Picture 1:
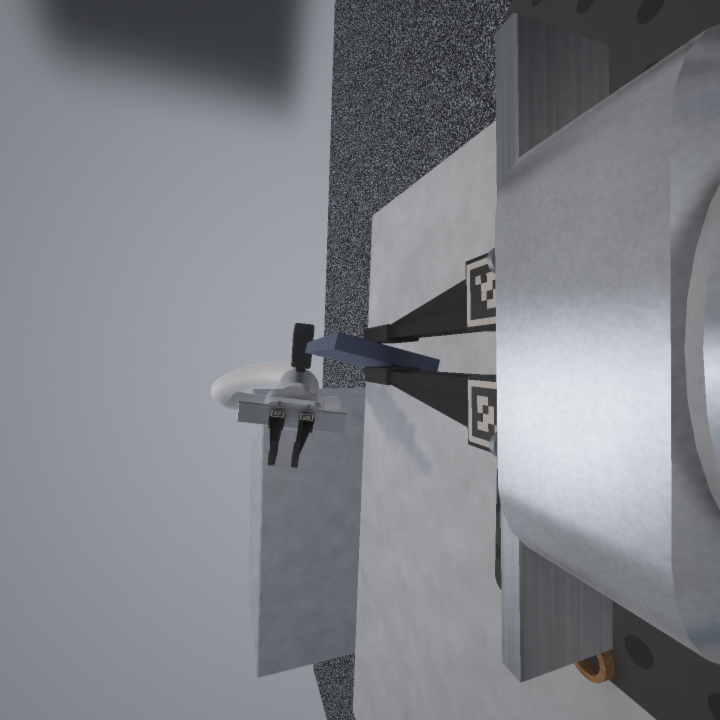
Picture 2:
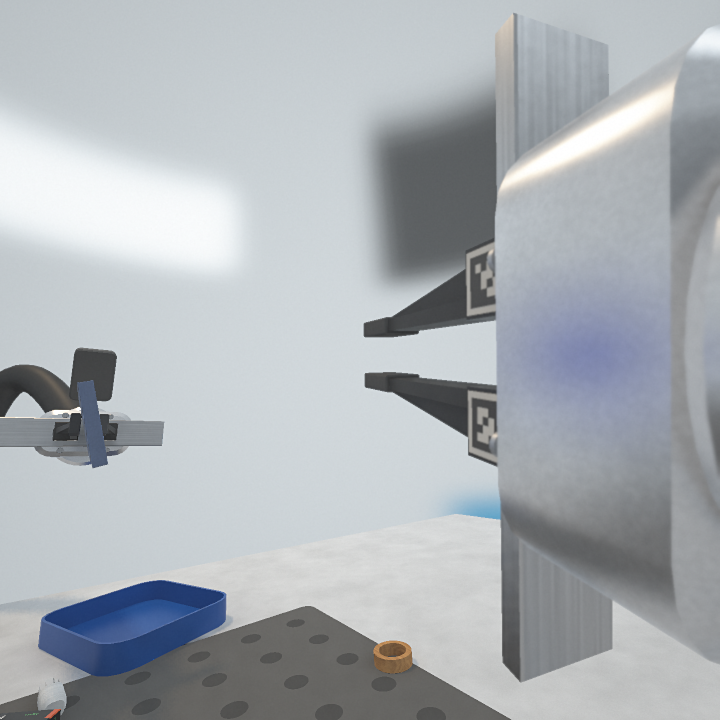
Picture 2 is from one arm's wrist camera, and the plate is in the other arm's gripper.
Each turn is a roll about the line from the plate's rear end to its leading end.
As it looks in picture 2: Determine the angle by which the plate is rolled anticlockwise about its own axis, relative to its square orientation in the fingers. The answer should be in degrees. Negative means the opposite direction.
15
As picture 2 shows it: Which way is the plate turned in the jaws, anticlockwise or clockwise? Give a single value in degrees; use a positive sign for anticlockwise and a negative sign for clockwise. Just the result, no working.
15
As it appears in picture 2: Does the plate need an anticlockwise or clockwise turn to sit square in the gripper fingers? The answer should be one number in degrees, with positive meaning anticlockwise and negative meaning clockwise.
-15
